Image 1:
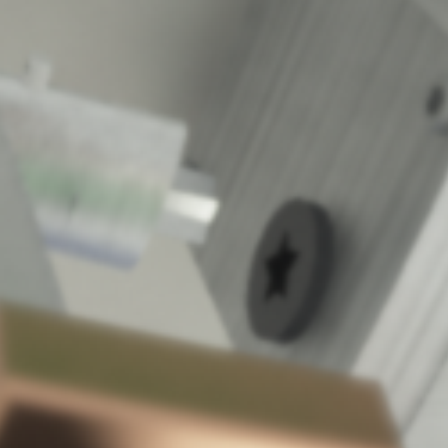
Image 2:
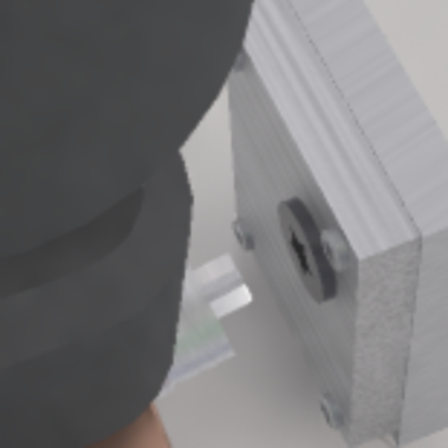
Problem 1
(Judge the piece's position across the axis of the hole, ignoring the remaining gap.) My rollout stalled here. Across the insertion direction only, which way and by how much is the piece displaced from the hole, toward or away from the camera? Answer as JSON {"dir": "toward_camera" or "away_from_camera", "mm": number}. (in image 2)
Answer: {"dir": "away_from_camera", "mm": 5.2}
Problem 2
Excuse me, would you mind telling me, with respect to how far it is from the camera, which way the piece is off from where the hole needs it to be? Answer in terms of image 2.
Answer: Too far from the camera
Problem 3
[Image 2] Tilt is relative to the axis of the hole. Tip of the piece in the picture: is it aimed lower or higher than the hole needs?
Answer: higher
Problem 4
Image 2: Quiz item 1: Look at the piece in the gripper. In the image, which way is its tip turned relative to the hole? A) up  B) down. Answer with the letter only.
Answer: A
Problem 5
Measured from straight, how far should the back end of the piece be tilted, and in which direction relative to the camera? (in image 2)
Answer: 6°, toward the camera
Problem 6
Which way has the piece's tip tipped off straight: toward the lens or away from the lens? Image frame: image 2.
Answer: Toward the lens, by 6°.
